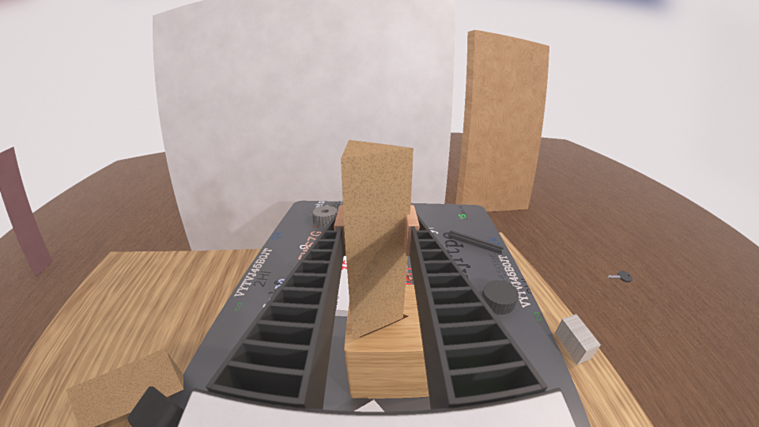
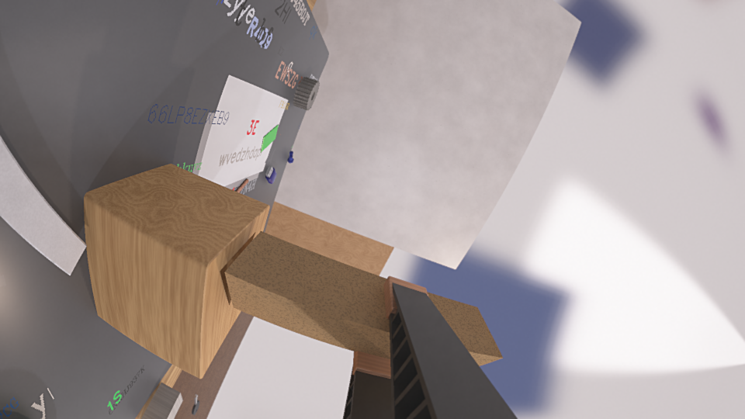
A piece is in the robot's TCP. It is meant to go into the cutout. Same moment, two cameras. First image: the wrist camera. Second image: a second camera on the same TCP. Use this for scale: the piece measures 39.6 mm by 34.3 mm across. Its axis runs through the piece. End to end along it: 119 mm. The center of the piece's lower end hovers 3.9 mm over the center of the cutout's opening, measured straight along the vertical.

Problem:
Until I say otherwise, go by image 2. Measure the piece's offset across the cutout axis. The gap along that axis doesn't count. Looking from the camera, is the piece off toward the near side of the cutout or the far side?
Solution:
Near side
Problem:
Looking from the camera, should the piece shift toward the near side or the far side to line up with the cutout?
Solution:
Far side
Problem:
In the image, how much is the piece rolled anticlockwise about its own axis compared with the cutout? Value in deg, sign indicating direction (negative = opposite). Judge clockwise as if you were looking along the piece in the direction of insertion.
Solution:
0
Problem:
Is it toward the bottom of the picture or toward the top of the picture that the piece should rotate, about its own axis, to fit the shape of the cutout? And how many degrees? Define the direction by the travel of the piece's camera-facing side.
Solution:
0°
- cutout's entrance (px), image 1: [377, 316]
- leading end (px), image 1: [370, 318]
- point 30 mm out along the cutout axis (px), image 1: [377, 285]
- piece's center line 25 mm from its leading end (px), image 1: [370, 292]
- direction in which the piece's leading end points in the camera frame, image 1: [0.00, 0.90, 0.44]
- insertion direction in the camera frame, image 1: [0.00, 0.90, 0.44]
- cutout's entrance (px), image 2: [235, 269]
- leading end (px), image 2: [240, 270]
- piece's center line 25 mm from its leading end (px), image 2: [293, 291]
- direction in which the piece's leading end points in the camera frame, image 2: [-0.93, -0.36, -0.12]
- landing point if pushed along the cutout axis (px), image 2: [232, 266]
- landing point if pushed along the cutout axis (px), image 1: [370, 321]
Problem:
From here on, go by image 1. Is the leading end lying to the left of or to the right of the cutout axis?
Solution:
left
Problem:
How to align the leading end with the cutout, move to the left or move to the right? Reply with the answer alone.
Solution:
right
